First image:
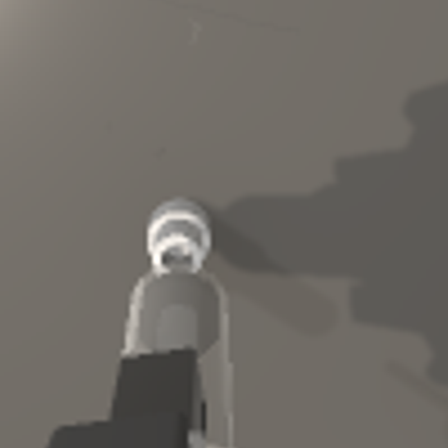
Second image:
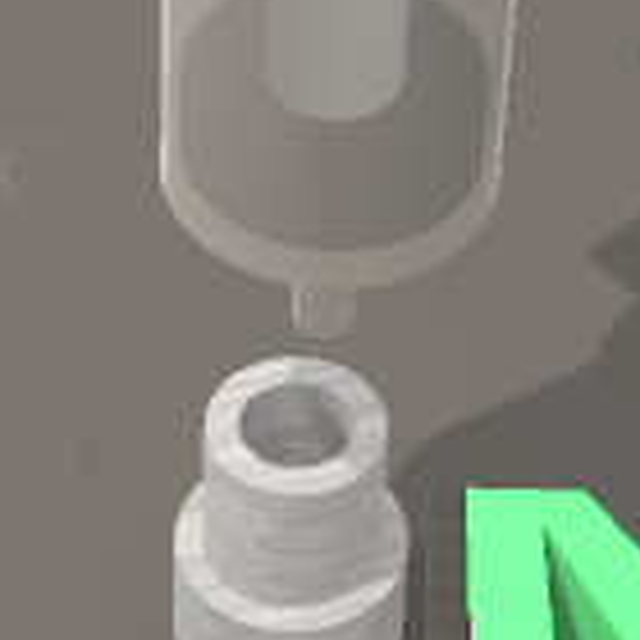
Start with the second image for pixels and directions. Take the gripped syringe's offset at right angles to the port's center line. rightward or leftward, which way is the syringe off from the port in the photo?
rightward
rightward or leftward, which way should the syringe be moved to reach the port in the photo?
leftward
